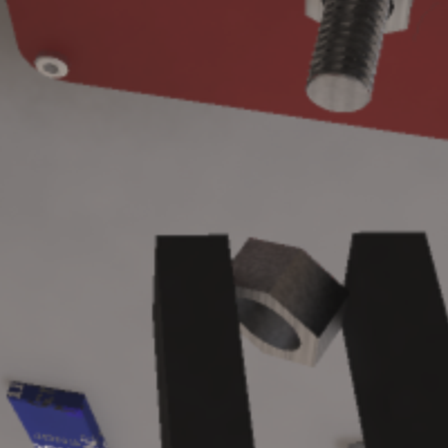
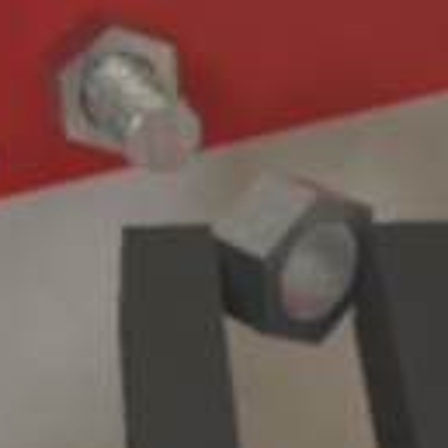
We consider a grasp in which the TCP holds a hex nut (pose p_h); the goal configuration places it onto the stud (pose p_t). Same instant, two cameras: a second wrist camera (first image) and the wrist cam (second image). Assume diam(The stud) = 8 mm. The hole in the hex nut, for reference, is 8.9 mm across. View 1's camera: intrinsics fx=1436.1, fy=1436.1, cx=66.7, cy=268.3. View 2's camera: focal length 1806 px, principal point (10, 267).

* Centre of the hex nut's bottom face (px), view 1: (298, 279)
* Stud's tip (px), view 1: (337, 94)
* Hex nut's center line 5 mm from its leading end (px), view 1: (274, 312)
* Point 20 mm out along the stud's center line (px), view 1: (305, 237)
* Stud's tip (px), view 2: (165, 139)
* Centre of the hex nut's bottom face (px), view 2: (263, 244)
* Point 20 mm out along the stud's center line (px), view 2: (242, 219)
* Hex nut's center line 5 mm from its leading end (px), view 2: (304, 264)
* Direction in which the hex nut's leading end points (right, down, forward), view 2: [-0.59, -0.34, 0.73]
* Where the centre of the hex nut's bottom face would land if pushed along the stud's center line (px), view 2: (163, 139)
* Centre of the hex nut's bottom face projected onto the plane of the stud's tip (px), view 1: (339, 94)
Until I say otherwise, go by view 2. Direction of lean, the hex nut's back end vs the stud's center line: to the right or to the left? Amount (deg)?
20° right
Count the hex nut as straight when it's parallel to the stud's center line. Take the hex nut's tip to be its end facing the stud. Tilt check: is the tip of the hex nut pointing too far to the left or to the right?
left
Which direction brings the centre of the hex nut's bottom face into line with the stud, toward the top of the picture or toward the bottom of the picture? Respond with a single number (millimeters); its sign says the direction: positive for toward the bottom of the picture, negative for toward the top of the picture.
0.0
